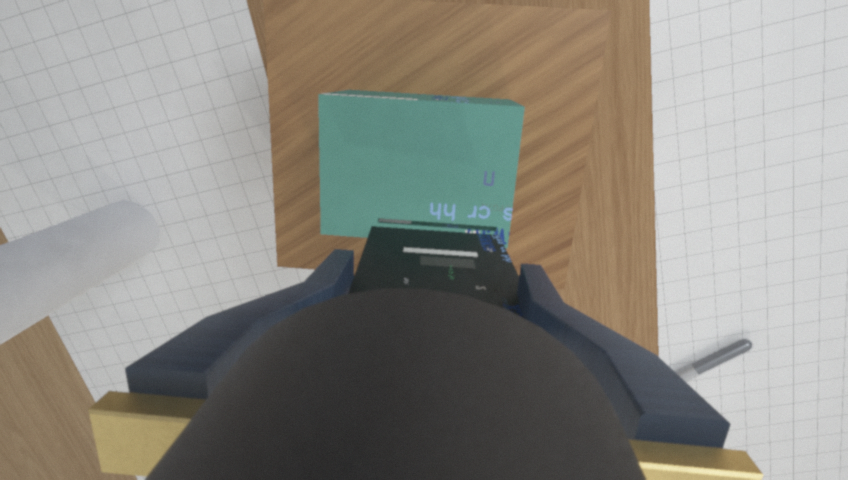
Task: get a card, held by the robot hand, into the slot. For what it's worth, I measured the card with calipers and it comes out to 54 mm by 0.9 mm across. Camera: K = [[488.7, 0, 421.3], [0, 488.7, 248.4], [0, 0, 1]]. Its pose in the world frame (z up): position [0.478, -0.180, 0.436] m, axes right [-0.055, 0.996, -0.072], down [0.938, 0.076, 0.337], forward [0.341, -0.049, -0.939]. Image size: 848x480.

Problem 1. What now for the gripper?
Tilt the card's tail end 4° left, pivoting on its tip. Move the card 4 mm to the far side. Then guide it straight in.
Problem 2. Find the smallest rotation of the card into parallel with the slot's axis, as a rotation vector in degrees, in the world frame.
[4, 1, 0]
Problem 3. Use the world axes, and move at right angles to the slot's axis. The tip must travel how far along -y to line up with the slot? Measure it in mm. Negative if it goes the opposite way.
0
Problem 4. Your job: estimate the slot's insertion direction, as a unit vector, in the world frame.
[0.00, 0.00, -1.00]
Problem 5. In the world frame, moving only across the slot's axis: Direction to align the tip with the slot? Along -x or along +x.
+x
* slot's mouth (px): (436, 224)
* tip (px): (435, 231)
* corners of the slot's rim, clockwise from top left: (378, 218), (495, 227), (495, 231), (378, 222)
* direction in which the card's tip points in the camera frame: [0.00, -0.33, 0.94]
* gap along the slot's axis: 21 mm
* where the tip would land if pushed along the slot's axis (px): (437, 217)
